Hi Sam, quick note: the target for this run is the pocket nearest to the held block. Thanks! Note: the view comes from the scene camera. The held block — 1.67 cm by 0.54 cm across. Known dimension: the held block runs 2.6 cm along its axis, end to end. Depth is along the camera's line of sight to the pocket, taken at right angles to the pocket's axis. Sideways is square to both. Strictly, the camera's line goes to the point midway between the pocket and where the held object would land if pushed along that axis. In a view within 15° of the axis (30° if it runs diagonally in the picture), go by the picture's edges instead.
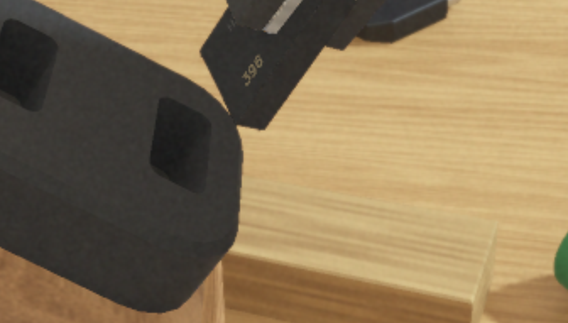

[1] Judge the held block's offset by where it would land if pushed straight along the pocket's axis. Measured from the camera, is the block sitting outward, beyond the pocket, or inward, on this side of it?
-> Inward
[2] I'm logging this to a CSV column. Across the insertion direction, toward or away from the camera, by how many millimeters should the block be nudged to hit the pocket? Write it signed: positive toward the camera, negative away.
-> -4.7
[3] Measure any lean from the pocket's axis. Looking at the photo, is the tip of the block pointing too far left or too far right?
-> It's pointing too far right.
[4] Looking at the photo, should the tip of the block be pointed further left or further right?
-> It should be pointed further left.
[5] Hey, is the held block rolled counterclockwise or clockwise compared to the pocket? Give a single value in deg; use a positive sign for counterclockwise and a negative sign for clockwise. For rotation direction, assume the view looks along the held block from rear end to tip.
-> +25
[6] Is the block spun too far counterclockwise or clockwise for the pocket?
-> Counterclockwise
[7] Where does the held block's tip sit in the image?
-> (229, 92)
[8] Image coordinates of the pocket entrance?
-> (181, 143)
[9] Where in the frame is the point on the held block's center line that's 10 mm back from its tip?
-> (263, 42)
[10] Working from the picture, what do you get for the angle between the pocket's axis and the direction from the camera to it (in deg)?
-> 57
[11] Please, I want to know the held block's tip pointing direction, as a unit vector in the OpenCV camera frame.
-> [-0.41, 0.71, 0.57]
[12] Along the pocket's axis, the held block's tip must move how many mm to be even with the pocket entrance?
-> 15.3 mm
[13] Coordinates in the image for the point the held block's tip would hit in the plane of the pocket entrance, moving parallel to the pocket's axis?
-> (178, 161)
